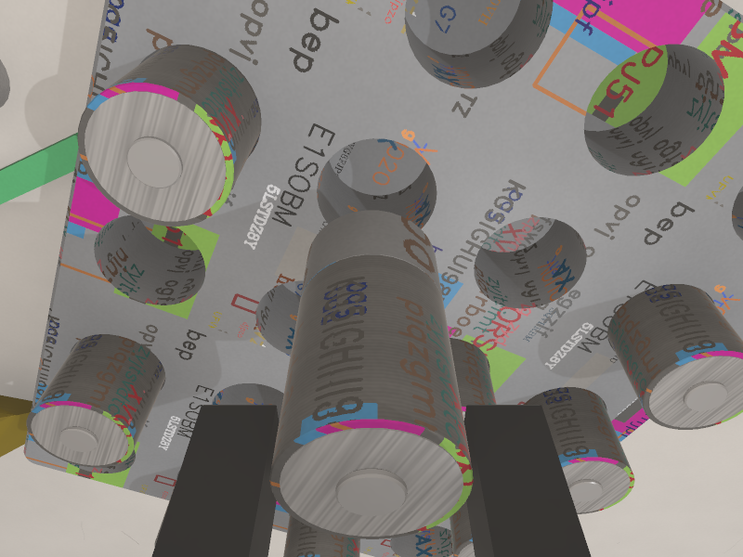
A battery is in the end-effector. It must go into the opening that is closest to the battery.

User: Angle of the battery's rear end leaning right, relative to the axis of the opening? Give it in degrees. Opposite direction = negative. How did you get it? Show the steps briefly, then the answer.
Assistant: Tip at [371, 265]
50 mm back along its center line: [371, 488]
If it were straight, that would be at [363, 487]
The difference has a component of 8.3 px right
At about 7.83 px/mm, that's 8.3 / 7.83 = 1.1 mm
Its rear end leans asin(1.1 / 50) = 1° that way, so its tip points left
Answer: 1

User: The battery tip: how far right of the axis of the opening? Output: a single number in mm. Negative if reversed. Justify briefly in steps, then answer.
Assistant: Tip at [371, 265], opening at [376, 196]
Gap along the axis ≈ 18.4 mm
Pushed straight in, it lands at [373, 220]
Its miss has a component of 2.7 px left
Scale that way ≈ 4.41 px/mm
Offset = 2.7 / 4.41 = 0.6 mm
Answer: -0.6

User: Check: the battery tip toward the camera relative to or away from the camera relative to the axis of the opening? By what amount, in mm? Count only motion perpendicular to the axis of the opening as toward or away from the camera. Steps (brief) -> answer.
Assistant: Tip at [371, 265], opening at [376, 196]
Gap along the axis ≈ 18.4 mm
Pushed straight in, it lands at [373, 220]
Its miss has a component of 24.4 px away from the camera
Scale that way ≈ 3.91 px/mm
Offset = 24.4 / 3.91 = 6.2 mm
Answer: Away, 6.2 mm
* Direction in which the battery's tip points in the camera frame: [0.00, -0.59, 0.81]
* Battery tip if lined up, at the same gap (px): [375, 239]
